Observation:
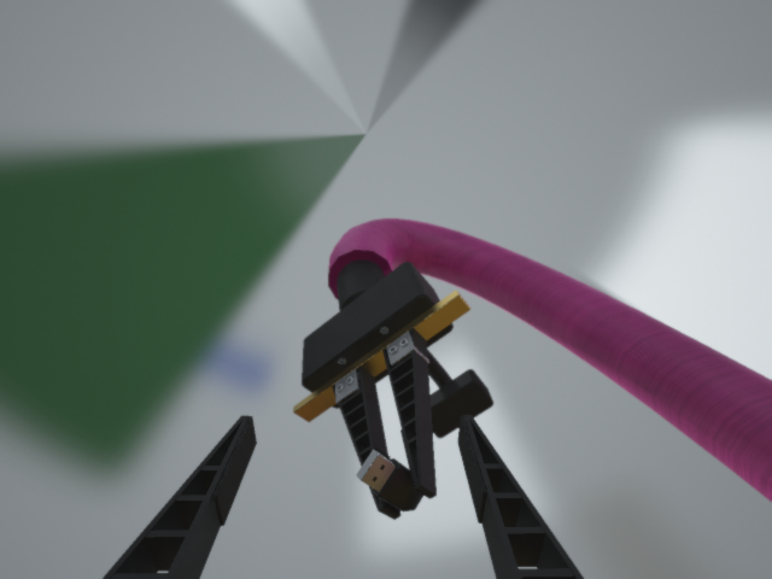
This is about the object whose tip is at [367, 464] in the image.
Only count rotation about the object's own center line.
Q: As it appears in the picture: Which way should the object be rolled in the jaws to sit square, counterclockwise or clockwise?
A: clockwise
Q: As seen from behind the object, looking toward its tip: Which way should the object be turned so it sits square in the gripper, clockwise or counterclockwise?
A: counterclockwise
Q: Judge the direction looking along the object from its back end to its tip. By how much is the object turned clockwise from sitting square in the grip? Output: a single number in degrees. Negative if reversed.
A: 32
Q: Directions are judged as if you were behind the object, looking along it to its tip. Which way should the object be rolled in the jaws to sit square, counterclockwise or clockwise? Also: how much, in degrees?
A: counterclockwise, 32 deg
